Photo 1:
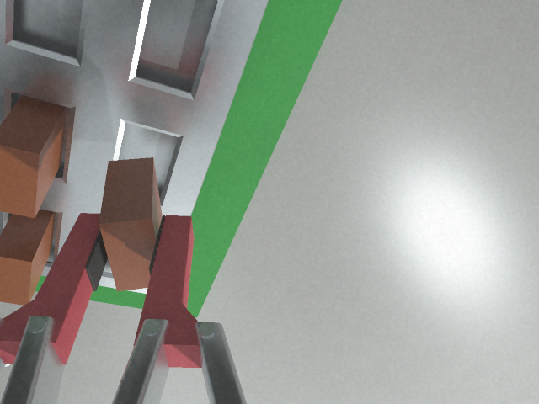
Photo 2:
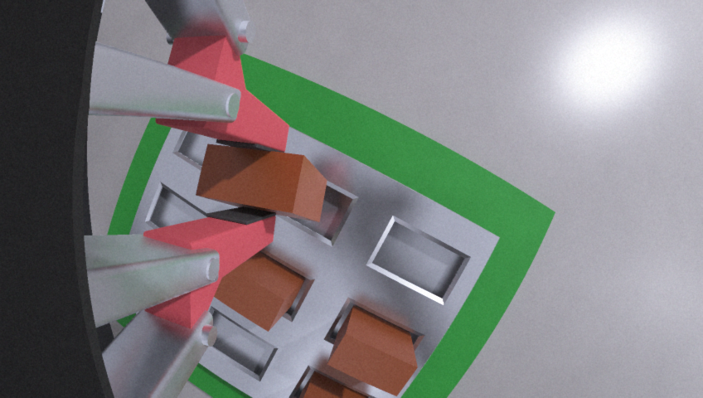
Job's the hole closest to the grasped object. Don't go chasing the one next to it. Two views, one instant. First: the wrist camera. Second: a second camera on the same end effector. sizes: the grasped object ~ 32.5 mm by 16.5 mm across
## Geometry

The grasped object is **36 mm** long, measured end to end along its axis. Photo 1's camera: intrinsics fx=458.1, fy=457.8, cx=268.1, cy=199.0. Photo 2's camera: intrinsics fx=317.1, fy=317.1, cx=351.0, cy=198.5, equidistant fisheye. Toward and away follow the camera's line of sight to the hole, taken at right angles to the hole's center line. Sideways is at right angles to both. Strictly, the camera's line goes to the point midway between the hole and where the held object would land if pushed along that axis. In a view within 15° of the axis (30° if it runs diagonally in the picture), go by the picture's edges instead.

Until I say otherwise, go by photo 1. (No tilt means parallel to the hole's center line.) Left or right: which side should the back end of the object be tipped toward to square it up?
Left
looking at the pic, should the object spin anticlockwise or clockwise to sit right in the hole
clockwise
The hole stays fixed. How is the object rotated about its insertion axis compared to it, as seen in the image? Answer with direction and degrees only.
counterclockwise 19 degrees
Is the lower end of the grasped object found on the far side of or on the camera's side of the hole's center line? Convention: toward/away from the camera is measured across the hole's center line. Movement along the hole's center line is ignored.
Camera's side
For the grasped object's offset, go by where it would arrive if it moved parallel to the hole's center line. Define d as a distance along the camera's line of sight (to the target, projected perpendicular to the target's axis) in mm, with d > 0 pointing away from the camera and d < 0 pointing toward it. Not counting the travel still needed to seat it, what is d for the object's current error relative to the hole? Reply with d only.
-4
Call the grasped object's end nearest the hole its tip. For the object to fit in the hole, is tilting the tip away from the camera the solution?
No
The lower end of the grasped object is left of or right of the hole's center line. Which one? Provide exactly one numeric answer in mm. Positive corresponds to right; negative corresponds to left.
0
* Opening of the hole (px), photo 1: [143, 166]
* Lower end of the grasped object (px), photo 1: [137, 193]
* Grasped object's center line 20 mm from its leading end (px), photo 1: [135, 226]
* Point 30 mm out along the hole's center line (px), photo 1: [132, 211]
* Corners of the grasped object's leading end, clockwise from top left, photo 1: [108, 160], [153, 157], [163, 221], [123, 225]
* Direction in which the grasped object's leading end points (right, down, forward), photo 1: [-0.18, -0.62, 0.77]
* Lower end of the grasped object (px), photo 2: [283, 194]
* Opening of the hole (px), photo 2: [305, 200]
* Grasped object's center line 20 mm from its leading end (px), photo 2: [265, 185]
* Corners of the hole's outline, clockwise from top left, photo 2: [282, 161], [352, 199], [330, 241], [261, 202]
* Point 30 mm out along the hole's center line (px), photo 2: [287, 200]
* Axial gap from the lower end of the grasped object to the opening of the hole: 23 mm
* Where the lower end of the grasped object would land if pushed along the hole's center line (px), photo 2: [298, 196]
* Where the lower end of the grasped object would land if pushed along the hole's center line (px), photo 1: [145, 159]
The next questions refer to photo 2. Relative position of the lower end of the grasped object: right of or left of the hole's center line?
Left
